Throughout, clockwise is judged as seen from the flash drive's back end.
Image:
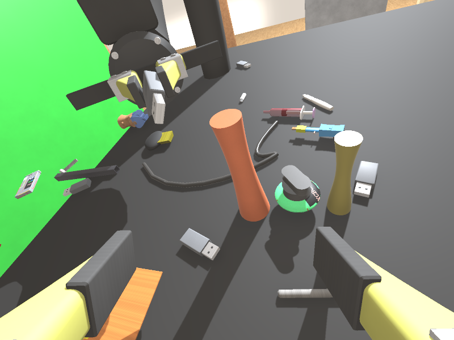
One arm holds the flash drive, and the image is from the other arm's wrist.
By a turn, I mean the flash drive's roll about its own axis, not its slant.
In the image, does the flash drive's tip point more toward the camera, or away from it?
toward
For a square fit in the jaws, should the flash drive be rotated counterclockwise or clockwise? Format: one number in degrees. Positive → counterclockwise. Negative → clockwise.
-29
